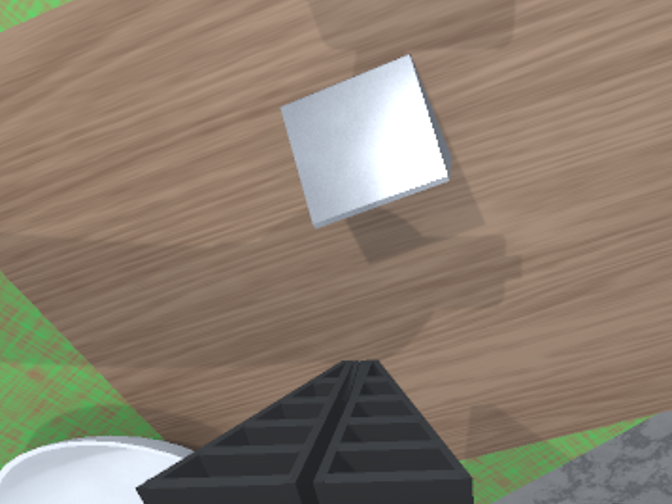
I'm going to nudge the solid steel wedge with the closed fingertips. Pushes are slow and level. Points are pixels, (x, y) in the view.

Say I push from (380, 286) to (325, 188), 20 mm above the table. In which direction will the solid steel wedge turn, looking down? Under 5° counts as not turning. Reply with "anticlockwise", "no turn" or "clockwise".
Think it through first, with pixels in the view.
In the view, it goes mostly up.
The center of mass is at (371, 152). Projected to the push's height, it's at (366, 159).
The push's line passes left of the center of mass.
Pushing up, left of the center of mass, turns it clockwise.
Answer: clockwise
